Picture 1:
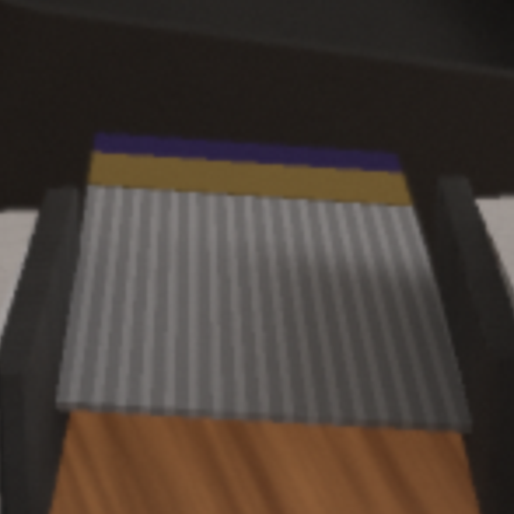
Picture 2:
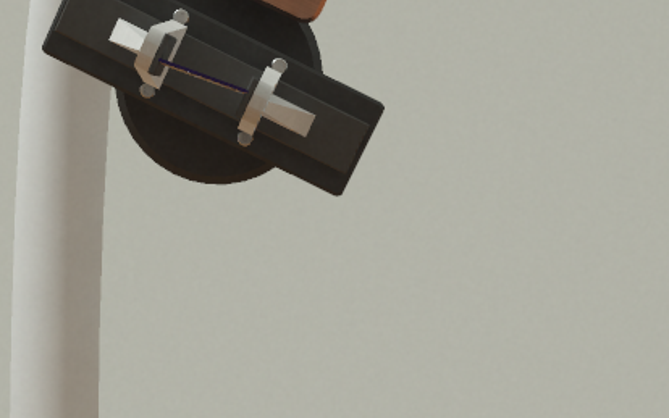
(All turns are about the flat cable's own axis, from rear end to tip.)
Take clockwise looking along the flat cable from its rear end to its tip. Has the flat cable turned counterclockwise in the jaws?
No
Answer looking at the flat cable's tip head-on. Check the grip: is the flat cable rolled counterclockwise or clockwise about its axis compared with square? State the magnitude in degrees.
6.3 degrees counterclockwise
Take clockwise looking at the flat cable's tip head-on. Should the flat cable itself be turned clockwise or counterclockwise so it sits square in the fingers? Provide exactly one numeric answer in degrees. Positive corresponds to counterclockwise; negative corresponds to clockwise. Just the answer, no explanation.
-6.3
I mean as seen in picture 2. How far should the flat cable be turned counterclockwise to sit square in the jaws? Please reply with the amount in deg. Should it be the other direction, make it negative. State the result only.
-6.3
